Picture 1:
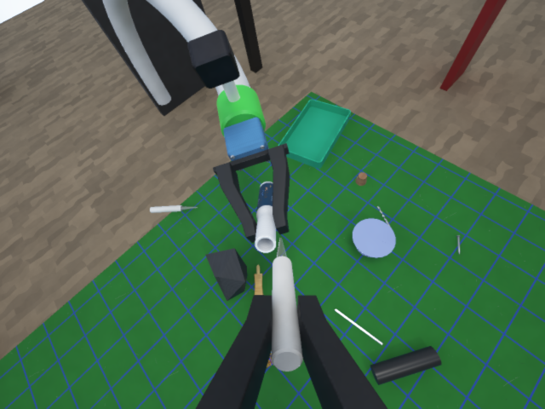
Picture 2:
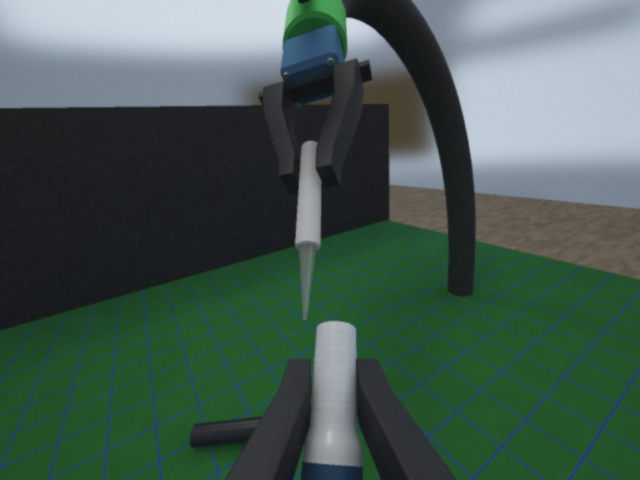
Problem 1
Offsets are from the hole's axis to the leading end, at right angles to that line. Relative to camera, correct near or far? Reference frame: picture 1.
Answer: Far
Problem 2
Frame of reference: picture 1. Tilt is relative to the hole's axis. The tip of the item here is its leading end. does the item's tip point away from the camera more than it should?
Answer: yes
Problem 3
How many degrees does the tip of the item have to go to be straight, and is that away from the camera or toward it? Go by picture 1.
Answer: 9°, toward the camera
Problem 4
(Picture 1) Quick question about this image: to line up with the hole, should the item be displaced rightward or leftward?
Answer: It should be displaced leftward.
